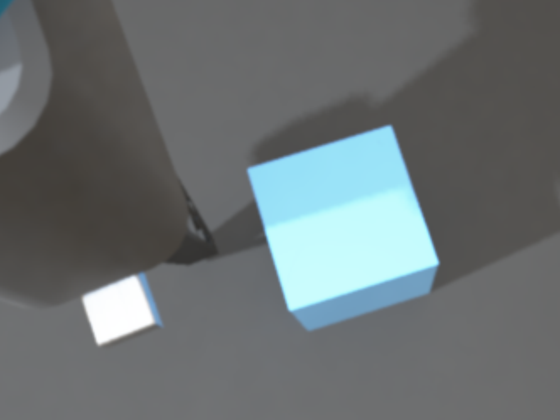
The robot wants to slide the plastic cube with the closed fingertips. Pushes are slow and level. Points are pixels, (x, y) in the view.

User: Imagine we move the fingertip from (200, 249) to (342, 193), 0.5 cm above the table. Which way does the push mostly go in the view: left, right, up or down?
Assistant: right

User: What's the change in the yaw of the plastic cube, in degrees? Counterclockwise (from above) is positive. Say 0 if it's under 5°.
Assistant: -36
